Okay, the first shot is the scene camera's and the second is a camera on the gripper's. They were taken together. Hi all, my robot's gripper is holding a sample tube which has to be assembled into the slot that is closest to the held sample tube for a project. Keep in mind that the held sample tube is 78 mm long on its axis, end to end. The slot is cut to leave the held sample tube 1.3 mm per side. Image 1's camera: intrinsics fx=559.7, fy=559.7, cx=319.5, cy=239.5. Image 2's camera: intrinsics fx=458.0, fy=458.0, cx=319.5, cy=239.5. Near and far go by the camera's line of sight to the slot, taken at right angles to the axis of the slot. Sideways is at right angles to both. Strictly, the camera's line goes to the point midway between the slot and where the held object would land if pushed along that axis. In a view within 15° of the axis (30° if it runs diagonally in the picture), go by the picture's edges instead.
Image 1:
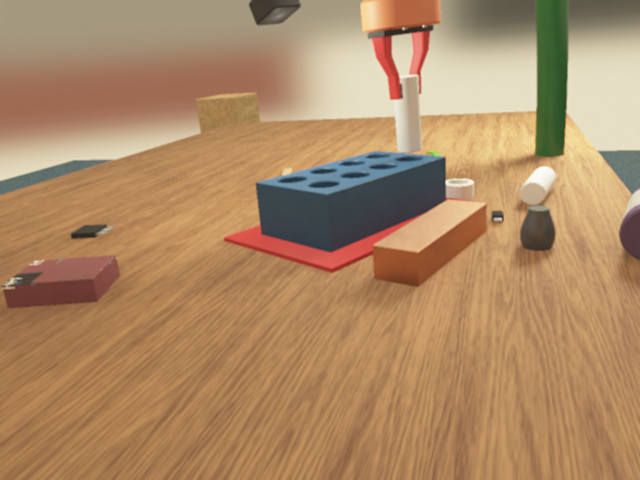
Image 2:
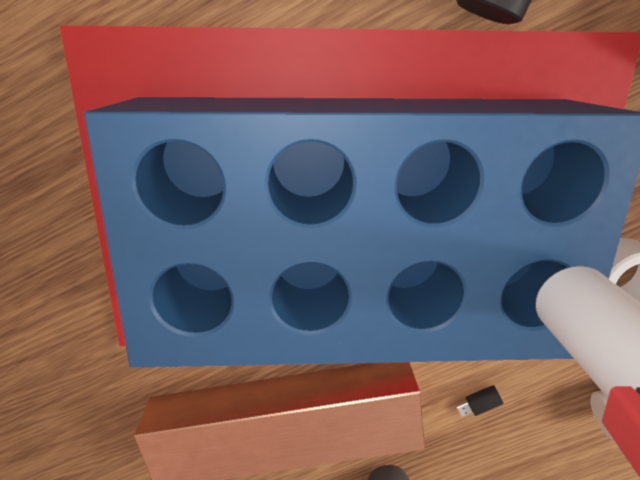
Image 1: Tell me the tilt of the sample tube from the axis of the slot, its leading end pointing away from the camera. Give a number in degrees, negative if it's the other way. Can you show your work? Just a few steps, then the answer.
If it were straight, the sample tube would be seen about 80° from end-on
It's seen about 79° from end-on
Its tail end leans 80 - 79 = 1° nearer to the camera, so its leading end points further from the camera
Final answer: 1
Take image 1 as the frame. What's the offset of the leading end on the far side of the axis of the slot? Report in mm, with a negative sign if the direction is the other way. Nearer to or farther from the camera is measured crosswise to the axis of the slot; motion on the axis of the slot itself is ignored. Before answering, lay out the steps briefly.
Image 1: leading end at (410, 150), slot at (409, 158)
Image 2: leading end at (571, 298), slot at (540, 296)
Let g be the gap along the axis, d the offset away from image 1's camera, and s the offset to the right in image 1
s ≈ 1.4 mm
In image 1 it looks 9.1 mm out along the axis: 0.98 g + 0.19 d = 9.1
In image 2 it looks 7.3 mm across the axis (right is positive): 0.98 d - 0.19 s = 7.3
Solving: g = 7.8 mm, d = 7.7 mm
Final answer: 7.7
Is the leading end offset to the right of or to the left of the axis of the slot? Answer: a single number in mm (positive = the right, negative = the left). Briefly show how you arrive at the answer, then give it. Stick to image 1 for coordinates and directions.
Leading end at (410, 150), slot at (409, 158)
Gap along the axis ≈ 7.8 mm
Pushed straight in, it lands at (410, 157)
Its miss has a component of 1.3 px to the right
Scale that way ≈ 0.93 px/mm
Offset = 1.3 / 0.93 = 1.4 mm
Final answer: 1.4
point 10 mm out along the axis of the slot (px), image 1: (408, 149)
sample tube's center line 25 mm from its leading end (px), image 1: (408, 127)
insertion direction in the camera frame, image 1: [0.07, 0.95, 0.32]
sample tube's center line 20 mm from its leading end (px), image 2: (602, 327)
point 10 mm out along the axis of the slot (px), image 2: (554, 309)
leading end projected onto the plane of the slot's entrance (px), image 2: (560, 288)
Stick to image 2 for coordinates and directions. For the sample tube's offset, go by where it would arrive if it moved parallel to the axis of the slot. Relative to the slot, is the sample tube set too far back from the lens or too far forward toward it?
Too far back from the lens, 3.0 mm.
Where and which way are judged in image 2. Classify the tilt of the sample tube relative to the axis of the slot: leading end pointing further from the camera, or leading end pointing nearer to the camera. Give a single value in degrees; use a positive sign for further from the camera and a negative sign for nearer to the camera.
3
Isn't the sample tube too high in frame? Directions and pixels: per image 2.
Yes
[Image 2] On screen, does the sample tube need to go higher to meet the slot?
No
